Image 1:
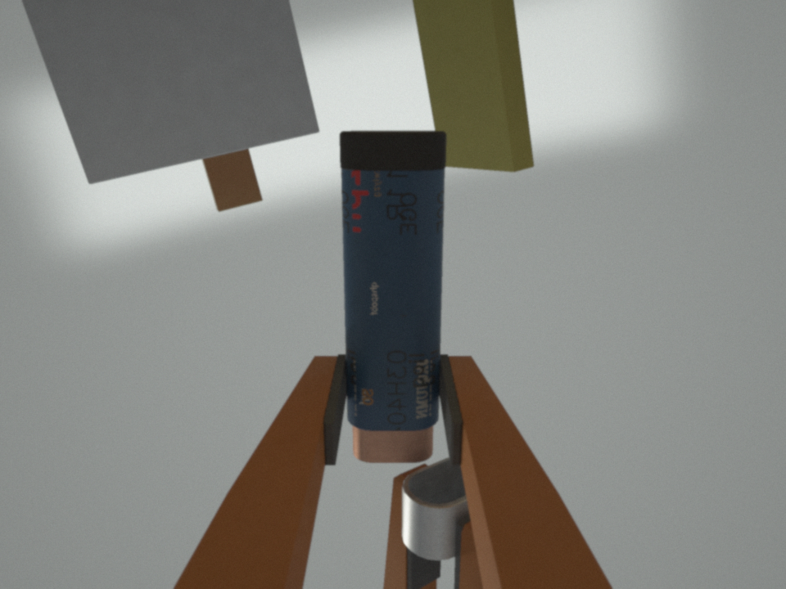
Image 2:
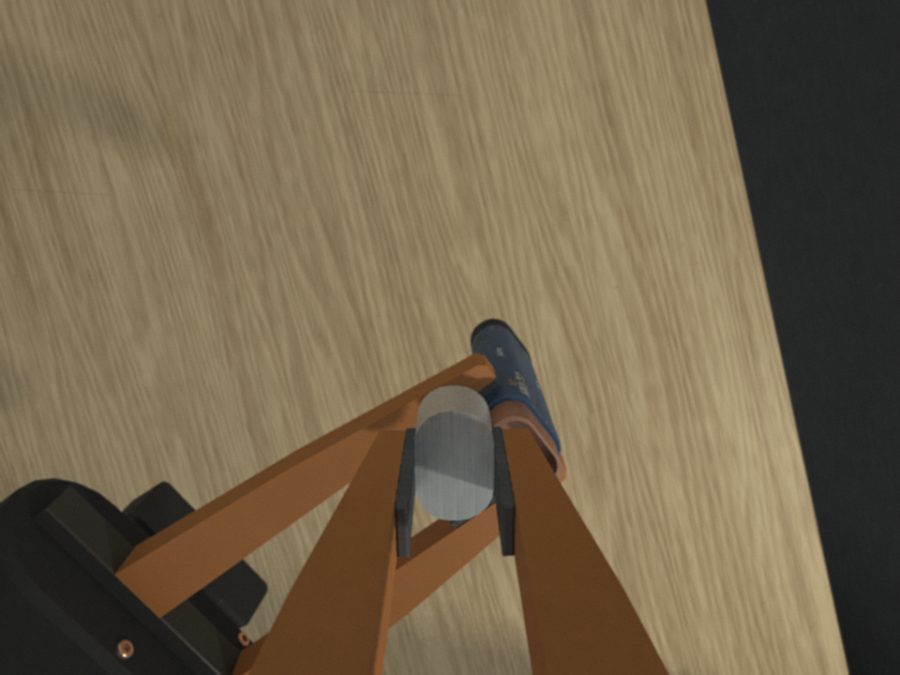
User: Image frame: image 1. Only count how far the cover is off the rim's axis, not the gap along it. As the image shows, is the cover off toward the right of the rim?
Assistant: Yes

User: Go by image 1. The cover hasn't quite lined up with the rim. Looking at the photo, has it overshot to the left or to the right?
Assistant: It has overshot to the right.

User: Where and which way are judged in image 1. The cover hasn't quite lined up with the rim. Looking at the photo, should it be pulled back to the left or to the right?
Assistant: It should be pulled back to the left.

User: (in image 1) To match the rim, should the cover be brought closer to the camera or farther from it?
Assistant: Farther
